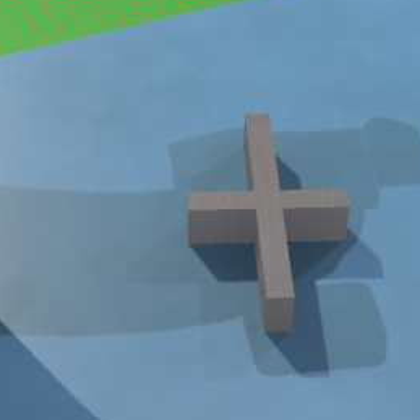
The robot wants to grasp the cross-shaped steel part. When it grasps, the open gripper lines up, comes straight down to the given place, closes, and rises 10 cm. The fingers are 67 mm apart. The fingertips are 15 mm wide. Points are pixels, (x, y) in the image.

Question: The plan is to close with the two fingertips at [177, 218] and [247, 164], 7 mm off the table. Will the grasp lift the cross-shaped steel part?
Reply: No
